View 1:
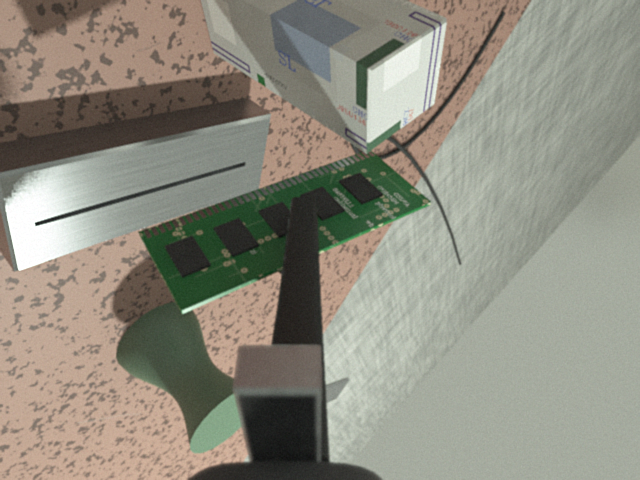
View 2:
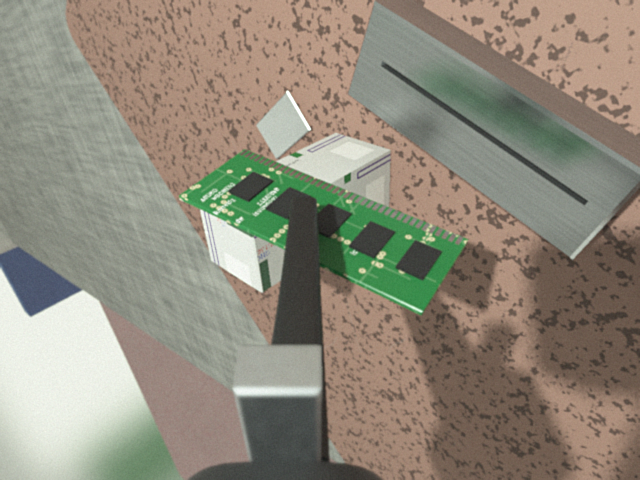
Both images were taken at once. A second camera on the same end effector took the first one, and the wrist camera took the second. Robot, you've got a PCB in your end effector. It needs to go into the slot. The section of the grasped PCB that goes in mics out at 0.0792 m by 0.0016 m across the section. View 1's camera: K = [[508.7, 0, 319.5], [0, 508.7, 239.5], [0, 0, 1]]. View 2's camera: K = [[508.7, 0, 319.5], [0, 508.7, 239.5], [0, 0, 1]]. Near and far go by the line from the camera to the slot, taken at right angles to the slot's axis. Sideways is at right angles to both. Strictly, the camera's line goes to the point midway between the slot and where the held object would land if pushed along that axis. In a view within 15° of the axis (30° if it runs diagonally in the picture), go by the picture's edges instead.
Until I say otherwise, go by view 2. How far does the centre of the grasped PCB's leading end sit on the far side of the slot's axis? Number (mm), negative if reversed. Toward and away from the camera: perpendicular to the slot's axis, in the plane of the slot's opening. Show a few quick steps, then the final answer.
View 2: leading end at (346, 191), slot at (475, 127)
View 1: leading end at (265, 187), slot at (155, 189)
Let g be the gap along the axis, d the offset away from view 2's camera, and s the offset downward in view 2
s ≈ -3.4 mm
In view 2 it looks 41.6 mm out along the axis: 0.56 g + 0.83 d + 0.01 s = 41.6
In view 1 it looks 22.1 mm out along the axis: 0.71 g - 0.3 d - 0.64 s = 22.1
Solving: g = 38.3 mm, d = 24.3 mm
=> +24.3
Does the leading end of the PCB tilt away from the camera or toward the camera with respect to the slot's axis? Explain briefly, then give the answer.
Leading end at (346, 191)
10 mm back along its center line: (329, 208)
If it were straight, that would be at (324, 204)
The difference has a component of 1.9 px toward the camera
At about 2.07 px/mm, that's 1.9 / 2.07 = 0.9 mm
Its rear end leans asin(0.9 / 10) = 5° that way, so its leading end points away from the camera
=> Away
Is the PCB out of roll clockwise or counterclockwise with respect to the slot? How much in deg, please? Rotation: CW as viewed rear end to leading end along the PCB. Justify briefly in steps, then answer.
Across its leading end, its midline runs from (249, 152) to (462, 238)
Matched to the slot, that would run from (249, 133) to (453, 256)
So it's rolled about 12° counterclockwise
=> 12° counterclockwise
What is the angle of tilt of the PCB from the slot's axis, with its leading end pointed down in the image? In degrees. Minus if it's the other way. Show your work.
Leading end at (346, 191)
10 mm back along its center line: (329, 208)
If it were straight, that would be at (324, 204)
The difference has a component of 5.9 px down in the image
At about 3.37 px/mm, that's 5.9 / 3.37 = 1.8 mm
Its rear end leans asin(1.8 / 10) = 10° that way, so its leading end points up in the image
=> -10
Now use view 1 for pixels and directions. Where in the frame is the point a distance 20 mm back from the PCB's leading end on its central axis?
(298, 226)
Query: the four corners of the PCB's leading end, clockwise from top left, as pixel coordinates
(144, 229), (365, 150), (364, 154), (145, 233)
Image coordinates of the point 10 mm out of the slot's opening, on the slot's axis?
(170, 205)
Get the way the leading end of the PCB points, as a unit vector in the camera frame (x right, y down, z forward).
[-0.54, -0.61, 0.58]
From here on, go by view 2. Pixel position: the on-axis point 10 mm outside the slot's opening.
(458, 137)
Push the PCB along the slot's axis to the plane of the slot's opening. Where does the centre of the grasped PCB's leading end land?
(417, 149)
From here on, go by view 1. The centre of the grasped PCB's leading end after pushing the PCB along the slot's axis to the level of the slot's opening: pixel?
(194, 130)
